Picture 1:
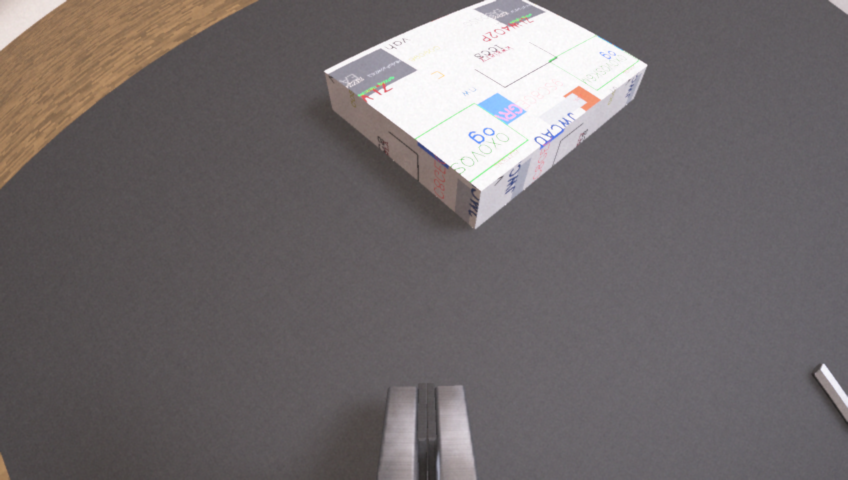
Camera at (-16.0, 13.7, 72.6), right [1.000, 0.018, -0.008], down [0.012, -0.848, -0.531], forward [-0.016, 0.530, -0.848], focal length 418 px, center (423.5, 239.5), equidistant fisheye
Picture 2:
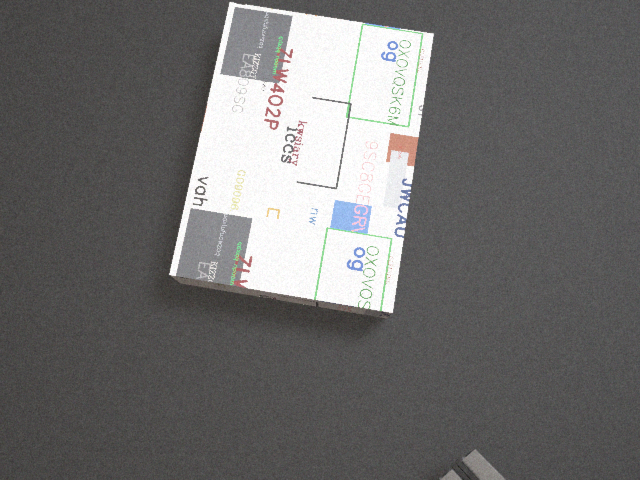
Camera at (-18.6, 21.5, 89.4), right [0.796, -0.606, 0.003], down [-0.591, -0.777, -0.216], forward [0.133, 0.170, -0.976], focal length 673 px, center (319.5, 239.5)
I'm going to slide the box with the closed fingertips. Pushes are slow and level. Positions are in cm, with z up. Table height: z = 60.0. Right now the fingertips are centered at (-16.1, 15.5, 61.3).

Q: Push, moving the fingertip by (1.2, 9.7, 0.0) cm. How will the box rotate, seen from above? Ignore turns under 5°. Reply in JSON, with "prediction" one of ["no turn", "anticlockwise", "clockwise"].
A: {"prediction": "no turn"}

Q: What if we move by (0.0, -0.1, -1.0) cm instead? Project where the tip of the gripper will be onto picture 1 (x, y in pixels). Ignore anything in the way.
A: (426, 413)

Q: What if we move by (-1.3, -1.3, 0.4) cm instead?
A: (374, 451)
